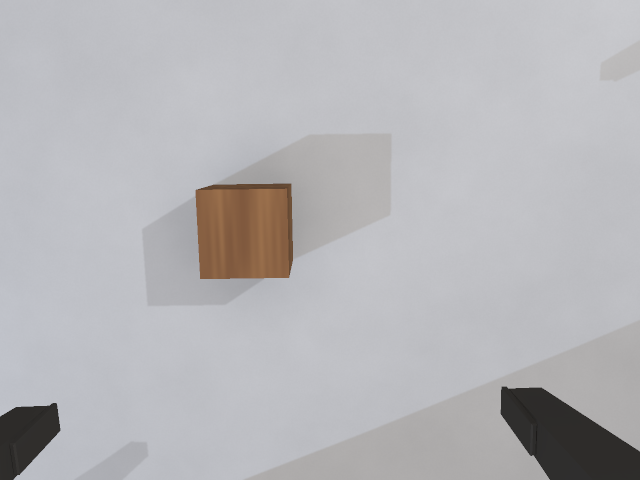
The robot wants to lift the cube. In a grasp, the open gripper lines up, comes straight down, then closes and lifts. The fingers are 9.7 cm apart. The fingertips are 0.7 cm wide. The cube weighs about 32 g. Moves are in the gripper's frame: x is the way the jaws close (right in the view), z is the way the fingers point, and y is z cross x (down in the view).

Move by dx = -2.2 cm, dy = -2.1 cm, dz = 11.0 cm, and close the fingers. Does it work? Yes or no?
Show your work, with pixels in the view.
Open fingertips: [131, 241] and [358, 233]
Their height above the table: 3.3 cm
Way in: clear.
The fingers overlap it by 0.5 cm from their tips.
Width at the pads: 3.7 cm
Once gripped, the pads press on it head-on.
Weight: about 32 g
Center of mass: [248, 228], 0.2 cm horizontally from the middle of where it's gripped
The pads can hold that.
Answer: Yes
